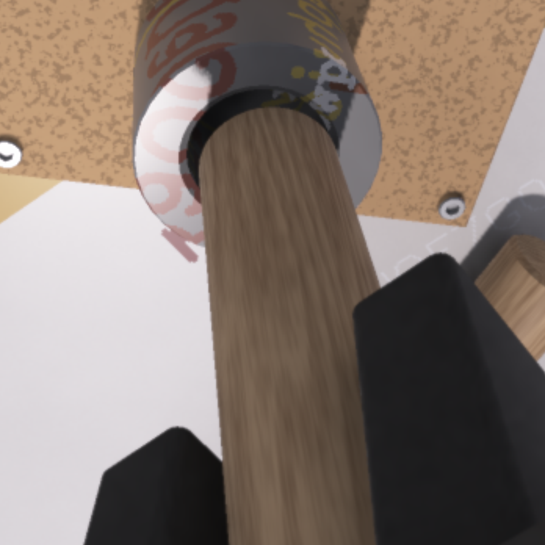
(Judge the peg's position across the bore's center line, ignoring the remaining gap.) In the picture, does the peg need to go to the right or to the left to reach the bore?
It needs to go to the left.
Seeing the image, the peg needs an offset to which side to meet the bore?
The left
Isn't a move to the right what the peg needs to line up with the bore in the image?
No
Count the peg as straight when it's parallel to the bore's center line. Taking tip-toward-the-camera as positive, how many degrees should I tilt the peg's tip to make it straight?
2 degrees
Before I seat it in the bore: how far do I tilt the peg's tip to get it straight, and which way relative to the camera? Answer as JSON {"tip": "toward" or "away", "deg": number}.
{"tip": "toward", "deg": 2}
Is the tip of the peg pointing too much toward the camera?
No
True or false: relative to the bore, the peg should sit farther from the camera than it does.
False
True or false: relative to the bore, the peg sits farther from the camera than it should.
True
